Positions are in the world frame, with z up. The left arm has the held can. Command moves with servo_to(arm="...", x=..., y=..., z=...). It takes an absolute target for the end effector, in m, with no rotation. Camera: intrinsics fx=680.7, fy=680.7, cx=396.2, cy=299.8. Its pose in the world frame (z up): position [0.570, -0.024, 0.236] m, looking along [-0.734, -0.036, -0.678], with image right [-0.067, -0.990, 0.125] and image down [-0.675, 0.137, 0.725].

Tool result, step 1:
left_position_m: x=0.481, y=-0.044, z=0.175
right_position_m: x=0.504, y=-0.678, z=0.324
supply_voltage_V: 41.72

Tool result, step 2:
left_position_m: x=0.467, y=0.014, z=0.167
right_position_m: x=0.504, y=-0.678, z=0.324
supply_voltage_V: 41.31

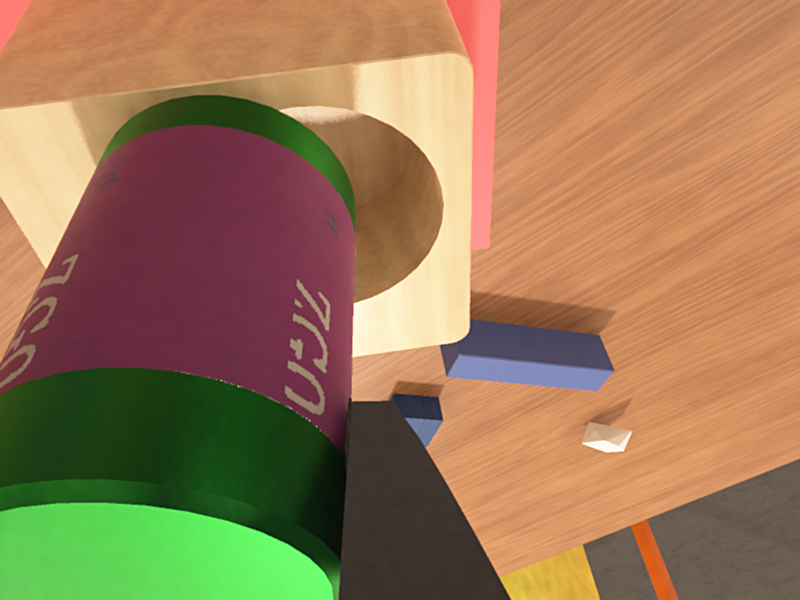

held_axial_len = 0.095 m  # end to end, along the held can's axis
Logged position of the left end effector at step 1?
x=0.481, y=-0.044, z=0.175

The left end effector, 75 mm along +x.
servo_to(arm="left", x=0.542, y=0.014, z=0.167)
